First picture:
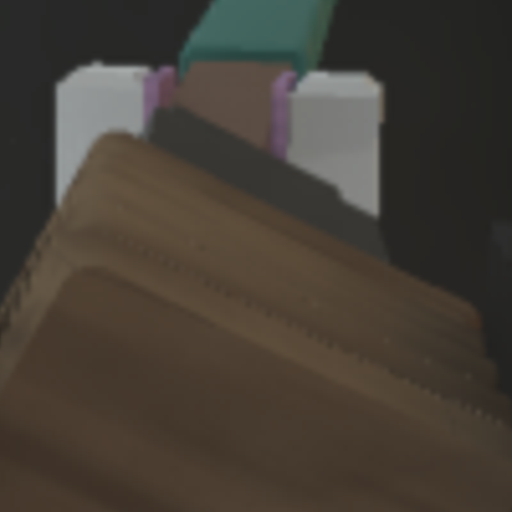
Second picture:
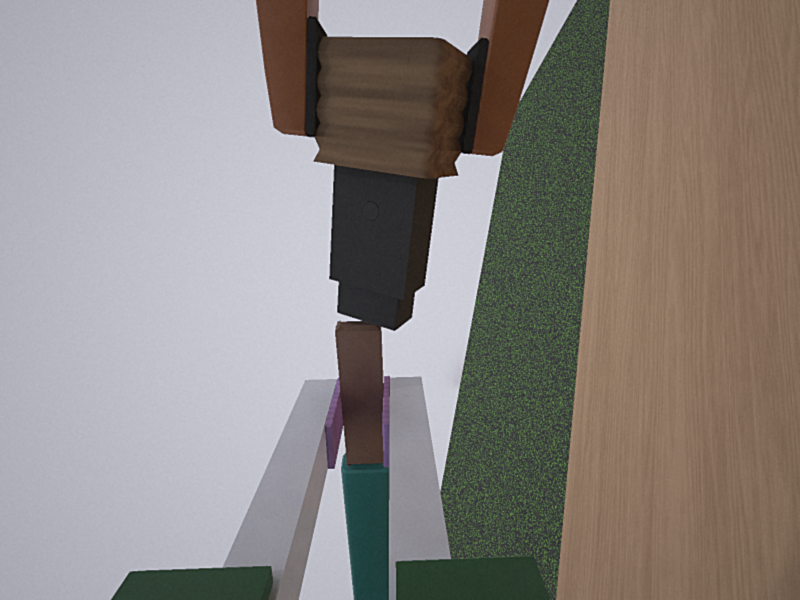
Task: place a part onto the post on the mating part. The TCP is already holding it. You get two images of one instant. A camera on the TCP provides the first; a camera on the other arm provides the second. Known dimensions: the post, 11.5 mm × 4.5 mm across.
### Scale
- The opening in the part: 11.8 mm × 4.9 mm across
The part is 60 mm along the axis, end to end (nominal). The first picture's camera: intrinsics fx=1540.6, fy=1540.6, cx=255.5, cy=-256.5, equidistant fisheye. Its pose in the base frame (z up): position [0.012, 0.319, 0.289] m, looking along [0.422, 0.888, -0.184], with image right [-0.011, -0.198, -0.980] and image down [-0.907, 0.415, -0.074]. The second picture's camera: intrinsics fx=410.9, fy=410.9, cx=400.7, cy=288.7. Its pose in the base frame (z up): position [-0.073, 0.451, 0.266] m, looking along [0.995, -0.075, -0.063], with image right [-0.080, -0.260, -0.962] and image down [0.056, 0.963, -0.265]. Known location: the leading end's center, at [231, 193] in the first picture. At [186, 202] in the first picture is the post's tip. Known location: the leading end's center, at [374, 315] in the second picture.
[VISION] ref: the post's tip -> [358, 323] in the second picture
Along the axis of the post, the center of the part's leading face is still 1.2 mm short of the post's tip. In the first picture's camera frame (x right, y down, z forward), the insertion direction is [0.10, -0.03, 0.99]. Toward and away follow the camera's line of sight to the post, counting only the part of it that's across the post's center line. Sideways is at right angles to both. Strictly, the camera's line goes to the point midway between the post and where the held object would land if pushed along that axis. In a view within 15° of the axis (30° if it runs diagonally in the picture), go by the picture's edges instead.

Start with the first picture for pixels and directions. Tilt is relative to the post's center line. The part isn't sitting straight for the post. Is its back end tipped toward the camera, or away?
Toward
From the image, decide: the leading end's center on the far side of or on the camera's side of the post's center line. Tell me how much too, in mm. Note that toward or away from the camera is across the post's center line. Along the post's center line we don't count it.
Camera's side, 2.9 mm
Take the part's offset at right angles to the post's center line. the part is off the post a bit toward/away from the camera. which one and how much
toward, 2.9 mm
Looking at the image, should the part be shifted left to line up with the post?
Yes
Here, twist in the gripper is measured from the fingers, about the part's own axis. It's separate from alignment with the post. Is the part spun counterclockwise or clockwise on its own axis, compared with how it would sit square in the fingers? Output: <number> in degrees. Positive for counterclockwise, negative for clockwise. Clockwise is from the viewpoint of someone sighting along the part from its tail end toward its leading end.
-28.1
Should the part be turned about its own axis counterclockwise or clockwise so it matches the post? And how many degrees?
Counterclockwise, 28.1°
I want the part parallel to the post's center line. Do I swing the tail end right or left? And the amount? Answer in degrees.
Left, 5.3°
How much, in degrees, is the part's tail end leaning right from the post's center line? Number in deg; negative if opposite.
+5.3
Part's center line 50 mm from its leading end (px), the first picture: [230, 429]
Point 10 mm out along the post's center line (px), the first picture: [168, 240]
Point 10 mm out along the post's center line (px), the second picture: [355, 286]
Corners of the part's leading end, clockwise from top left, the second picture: [335, 313], [356, 301], [413, 317], [395, 332]
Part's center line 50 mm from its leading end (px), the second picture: [393, 100]
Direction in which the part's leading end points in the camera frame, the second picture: [-0.10, 0.93, 0.35]
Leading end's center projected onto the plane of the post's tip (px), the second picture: [374, 319]
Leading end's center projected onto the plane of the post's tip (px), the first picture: [232, 189]
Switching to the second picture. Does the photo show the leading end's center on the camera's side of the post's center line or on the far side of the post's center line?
Far side
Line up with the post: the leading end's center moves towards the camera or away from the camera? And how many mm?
Towards, 1.1 mm
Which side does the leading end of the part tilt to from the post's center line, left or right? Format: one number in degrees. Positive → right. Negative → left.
-6.9
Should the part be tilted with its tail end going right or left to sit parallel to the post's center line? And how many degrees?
Left, 6.9°
